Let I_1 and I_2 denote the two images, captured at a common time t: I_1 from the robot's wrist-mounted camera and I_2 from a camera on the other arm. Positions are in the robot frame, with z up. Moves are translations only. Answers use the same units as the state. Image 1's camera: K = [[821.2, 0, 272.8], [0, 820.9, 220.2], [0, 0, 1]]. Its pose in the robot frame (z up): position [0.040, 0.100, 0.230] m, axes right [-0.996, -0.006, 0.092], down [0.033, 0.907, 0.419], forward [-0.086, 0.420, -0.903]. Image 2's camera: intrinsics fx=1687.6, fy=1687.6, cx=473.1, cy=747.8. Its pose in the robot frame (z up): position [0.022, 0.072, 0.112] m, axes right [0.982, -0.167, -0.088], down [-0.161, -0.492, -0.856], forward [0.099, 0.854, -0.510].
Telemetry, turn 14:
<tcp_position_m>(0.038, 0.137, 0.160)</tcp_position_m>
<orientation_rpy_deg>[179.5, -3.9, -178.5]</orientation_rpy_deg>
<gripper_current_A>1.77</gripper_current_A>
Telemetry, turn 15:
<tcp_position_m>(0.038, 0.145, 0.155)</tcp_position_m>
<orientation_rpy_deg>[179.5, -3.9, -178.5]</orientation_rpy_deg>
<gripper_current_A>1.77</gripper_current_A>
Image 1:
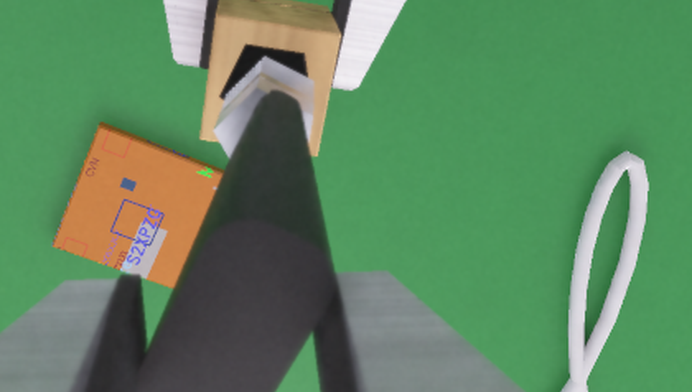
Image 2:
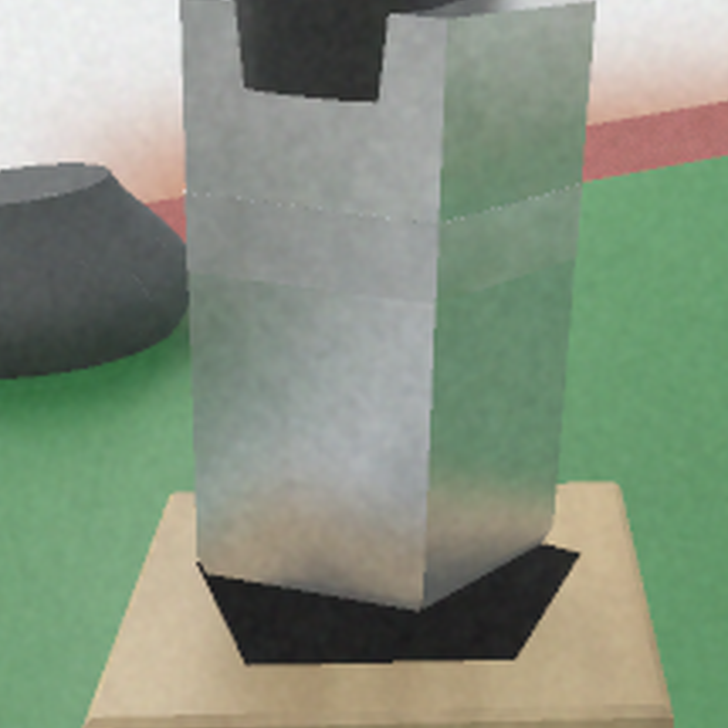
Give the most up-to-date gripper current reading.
1.77 A

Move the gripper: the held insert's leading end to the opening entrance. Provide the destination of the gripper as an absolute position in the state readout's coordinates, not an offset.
(0.039, 0.143, 0.153)
